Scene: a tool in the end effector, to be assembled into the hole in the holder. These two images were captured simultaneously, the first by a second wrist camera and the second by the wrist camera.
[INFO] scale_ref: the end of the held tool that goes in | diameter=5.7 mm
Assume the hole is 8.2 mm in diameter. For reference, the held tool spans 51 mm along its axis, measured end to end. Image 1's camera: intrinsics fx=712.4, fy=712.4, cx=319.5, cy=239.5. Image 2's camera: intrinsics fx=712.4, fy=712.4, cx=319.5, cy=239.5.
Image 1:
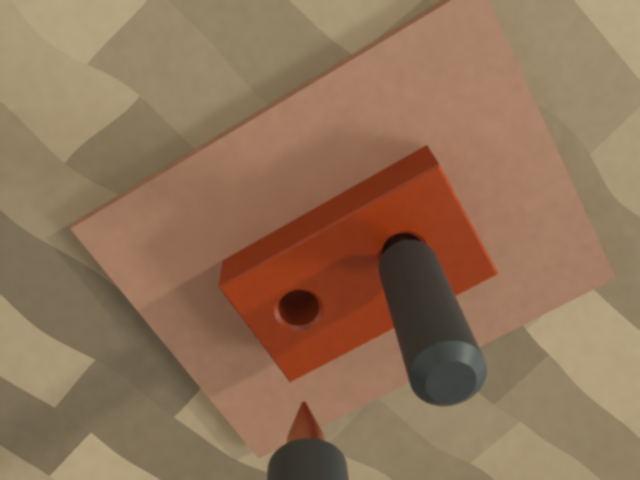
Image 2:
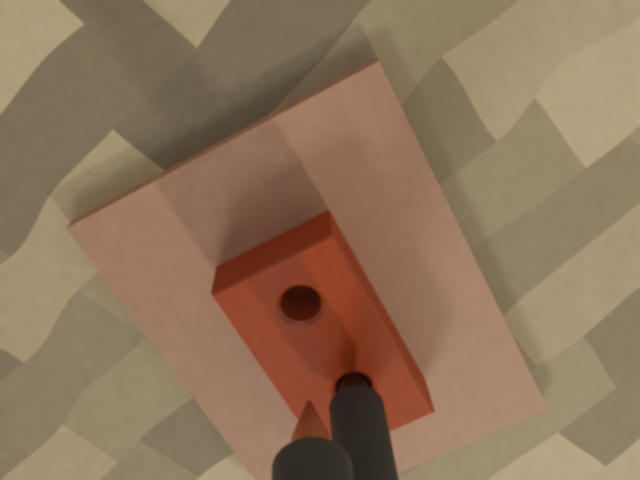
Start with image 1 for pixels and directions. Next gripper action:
It's lined up and straight, so slide it straight in.
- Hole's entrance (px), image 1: [298, 310]
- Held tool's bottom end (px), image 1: [303, 403]
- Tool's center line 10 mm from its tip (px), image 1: [306, 446]
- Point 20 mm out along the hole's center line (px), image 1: [302, 368]
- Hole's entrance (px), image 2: [300, 305]
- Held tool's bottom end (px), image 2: [308, 402]
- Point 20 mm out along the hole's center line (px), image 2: [303, 363]
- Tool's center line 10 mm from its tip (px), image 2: [310, 445]
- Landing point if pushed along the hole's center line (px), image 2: [304, 305]
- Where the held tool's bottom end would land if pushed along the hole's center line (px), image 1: [298, 306]

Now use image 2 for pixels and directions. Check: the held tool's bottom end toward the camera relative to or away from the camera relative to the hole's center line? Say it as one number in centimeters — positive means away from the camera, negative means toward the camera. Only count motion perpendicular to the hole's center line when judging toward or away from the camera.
0.00
